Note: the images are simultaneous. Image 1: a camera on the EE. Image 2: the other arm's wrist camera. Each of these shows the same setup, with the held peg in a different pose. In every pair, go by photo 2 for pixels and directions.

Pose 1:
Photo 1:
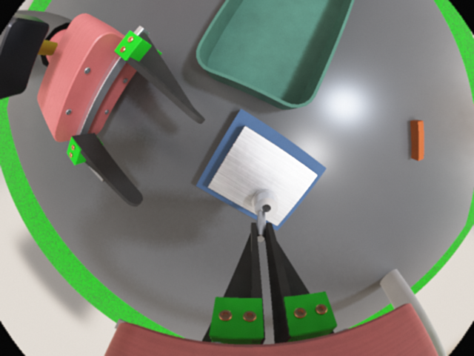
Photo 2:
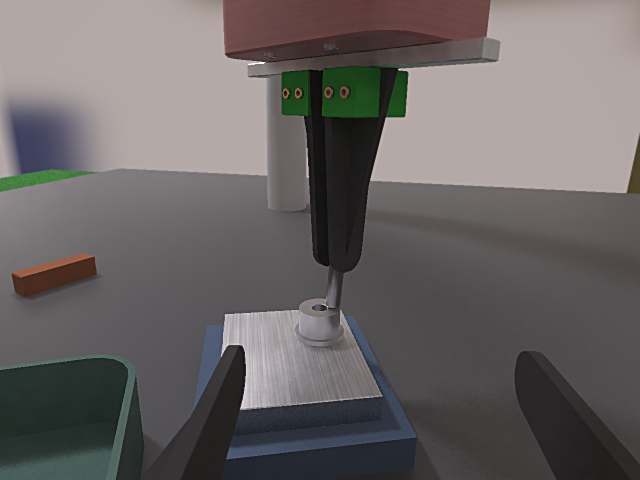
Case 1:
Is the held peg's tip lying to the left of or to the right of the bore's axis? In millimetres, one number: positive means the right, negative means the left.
5.9
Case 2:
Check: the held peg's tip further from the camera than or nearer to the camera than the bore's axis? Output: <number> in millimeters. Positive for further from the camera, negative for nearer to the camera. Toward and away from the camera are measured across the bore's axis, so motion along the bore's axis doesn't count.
0.6
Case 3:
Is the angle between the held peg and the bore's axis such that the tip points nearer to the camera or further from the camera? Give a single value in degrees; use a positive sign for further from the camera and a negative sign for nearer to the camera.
4.2
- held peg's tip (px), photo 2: (332, 305)
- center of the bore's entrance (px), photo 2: (319, 307)
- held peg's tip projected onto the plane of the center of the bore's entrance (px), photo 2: (332, 307)

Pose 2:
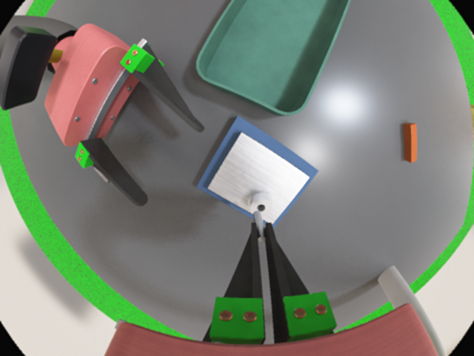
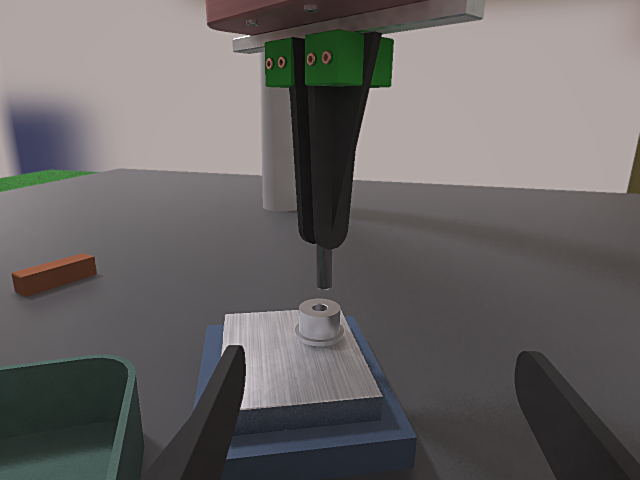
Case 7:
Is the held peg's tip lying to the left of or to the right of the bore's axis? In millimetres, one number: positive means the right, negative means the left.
1.9
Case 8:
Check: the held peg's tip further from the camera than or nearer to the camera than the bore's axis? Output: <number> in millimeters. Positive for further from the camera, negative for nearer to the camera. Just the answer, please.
-4.3
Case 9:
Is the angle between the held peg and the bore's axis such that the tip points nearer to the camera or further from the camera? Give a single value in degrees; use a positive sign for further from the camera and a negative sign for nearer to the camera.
-3.0
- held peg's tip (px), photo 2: (324, 287)
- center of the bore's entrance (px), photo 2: (319, 307)
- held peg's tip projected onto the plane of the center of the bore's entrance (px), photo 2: (323, 311)
